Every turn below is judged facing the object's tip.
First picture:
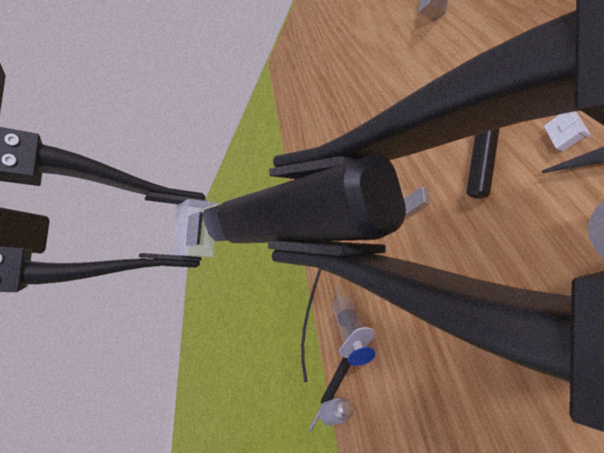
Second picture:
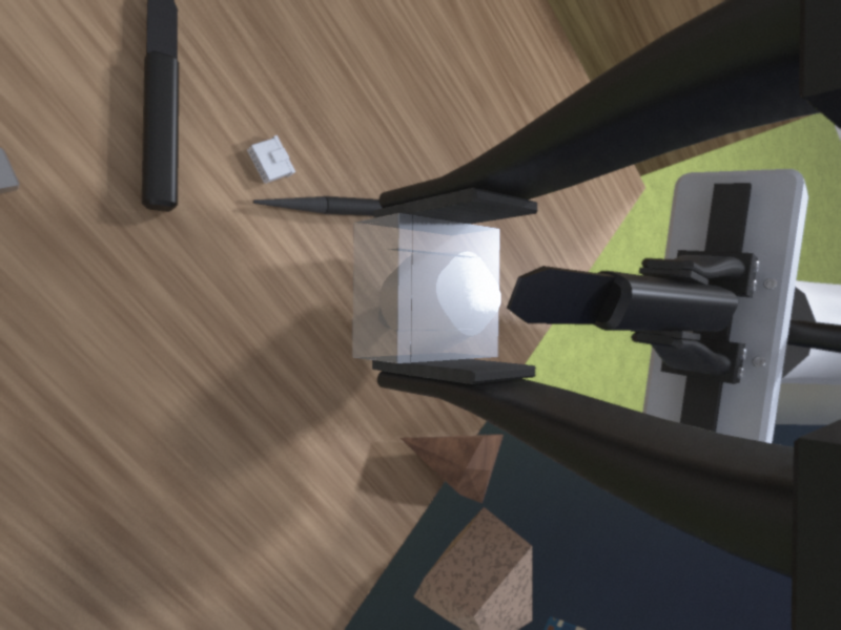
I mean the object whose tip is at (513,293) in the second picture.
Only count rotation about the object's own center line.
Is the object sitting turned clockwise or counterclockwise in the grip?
Clockwise
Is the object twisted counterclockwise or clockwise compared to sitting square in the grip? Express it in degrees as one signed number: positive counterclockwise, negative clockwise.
-20
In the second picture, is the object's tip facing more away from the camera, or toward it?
Toward
